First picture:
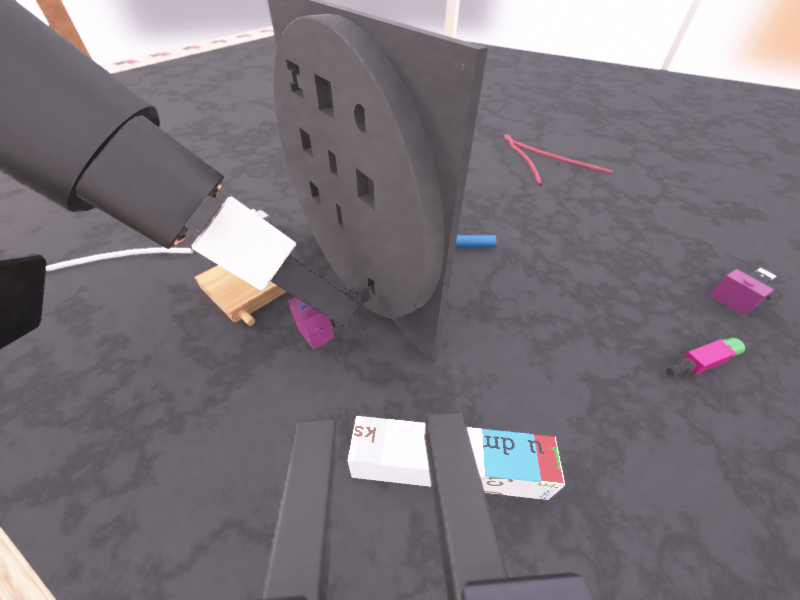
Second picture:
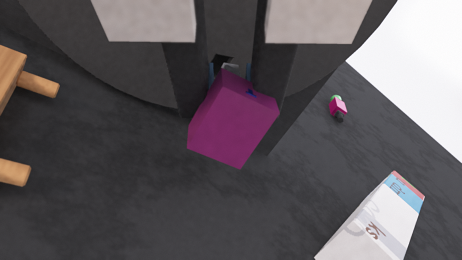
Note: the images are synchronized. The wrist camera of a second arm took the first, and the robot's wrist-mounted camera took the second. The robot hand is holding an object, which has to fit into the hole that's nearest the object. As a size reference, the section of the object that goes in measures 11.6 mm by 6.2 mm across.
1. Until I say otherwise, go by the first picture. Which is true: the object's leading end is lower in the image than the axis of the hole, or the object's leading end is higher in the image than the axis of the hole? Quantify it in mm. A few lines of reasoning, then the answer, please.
Leading end at (367, 290), hole at (371, 285)
Gap along the axis ≈ 5.1 mm
Pushed straight in, it lands at (373, 287)
Its miss has a component of 2.8 px toward the bottom of the picture
Scale that way ≈ 1.49 px/mm
Offset = 2.8 / 1.49 = 1.9 mm
So: 1.9 mm lower

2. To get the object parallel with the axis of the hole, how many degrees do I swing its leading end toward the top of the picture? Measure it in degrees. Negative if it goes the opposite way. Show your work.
Leading end at (367, 290)
30 mm back along its center line: (327, 311)
If it were straight, that would be at (326, 310)
The difference has a component of 1.6 px toward the bottom of the picture
At about 1.6 px/mm, that's 1.6 / 1.6 = 1.0 mm
Its tail end leans asin(1.0 / 30) = 2° that way, so its leading end points toward the top of the picture
So: -2

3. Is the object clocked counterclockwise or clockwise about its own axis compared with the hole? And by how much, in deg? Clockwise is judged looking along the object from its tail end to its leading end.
3° counterclockwise

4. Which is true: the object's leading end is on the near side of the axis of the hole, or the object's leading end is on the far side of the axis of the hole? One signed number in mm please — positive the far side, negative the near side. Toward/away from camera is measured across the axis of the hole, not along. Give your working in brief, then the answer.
The first picture: leading end at (367, 290), hole at (371, 285)
The second picture: leading end at (225, 72), hole at (218, 66)
Let g be the gap along the axis, d the offset away from the first picture's camera, and s the offset downward in the first picture
s ≈ 1.9 mm
In the first picture it looks 3.8 mm out along the axis: 0.93 g + 0.36 d = 3.8
In the second picture it looks 3.3 mm across the axis (right is positive): -0.96 d + 0.28 s = 3.3
Solving: g = 5.2 mm, d = -2.9 mm
So: -2.9
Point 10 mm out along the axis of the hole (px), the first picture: (358, 291)
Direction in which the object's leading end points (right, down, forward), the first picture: [0.79, -0.45, 0.41]
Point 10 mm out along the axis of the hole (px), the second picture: (218, 74)
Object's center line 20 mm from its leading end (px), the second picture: (228, 92)
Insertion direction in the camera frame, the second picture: [-0.03, -0.52, 0.85]
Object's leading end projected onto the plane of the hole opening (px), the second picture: (225, 68)

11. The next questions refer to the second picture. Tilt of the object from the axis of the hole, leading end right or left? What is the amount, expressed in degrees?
1° left

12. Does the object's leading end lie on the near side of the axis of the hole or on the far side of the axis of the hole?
Far side

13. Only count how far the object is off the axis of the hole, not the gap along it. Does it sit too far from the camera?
Yes.
